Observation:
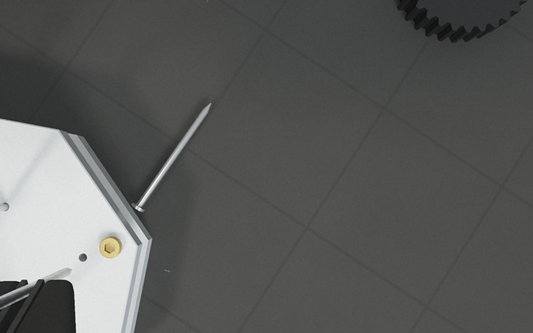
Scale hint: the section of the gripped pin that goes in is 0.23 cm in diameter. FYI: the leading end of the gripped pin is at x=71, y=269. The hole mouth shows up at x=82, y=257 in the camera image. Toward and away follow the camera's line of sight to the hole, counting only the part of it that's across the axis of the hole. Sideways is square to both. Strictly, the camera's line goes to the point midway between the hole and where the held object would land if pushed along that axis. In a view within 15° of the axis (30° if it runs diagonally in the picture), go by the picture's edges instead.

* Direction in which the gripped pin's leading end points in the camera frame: [-0.03, 0.04, 1.00]
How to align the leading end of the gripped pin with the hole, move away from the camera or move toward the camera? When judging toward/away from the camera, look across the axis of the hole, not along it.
Away
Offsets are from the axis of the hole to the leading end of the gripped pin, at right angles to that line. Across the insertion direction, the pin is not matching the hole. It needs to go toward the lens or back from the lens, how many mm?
Back from the lens, 4 mm.
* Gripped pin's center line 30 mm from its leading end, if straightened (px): x=15, y=296
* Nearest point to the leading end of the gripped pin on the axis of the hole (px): x=55, y=269
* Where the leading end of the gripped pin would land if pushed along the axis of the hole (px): x=96, y=257
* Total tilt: 0.2°
